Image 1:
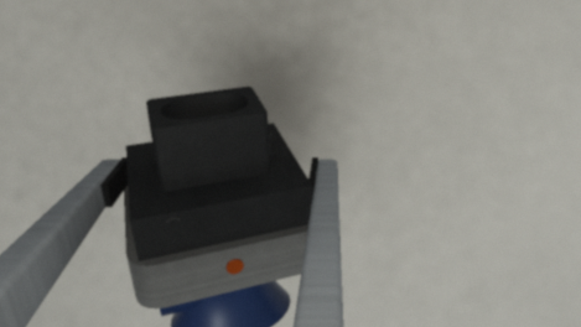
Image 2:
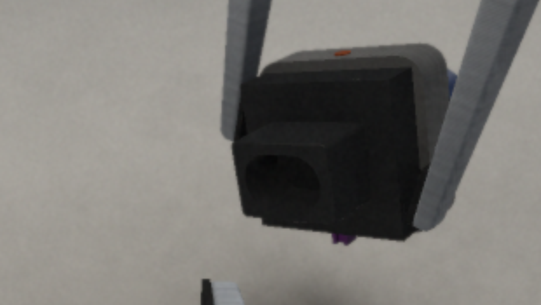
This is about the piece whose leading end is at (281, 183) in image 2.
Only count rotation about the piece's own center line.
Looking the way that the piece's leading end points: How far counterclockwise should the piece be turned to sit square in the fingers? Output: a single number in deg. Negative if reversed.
21
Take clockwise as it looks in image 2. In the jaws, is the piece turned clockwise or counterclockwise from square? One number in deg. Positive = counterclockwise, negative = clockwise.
21
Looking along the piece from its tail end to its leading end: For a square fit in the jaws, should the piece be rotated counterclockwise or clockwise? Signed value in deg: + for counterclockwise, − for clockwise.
21
